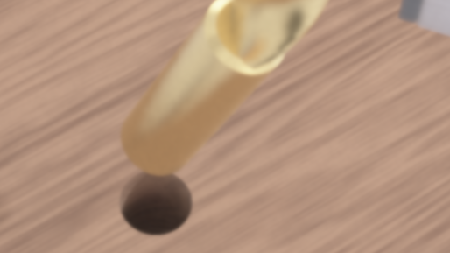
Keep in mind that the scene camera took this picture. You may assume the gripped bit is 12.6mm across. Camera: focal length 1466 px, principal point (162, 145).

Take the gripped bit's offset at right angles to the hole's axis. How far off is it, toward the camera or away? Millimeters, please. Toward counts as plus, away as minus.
-2 mm
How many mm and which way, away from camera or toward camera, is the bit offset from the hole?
2 mm away from the camera.
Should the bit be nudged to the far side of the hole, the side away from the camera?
No
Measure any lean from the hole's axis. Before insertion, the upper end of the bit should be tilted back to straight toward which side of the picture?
Left
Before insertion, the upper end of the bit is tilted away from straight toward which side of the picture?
Right
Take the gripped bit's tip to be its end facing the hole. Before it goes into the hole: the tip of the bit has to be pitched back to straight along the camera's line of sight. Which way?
Toward the lens
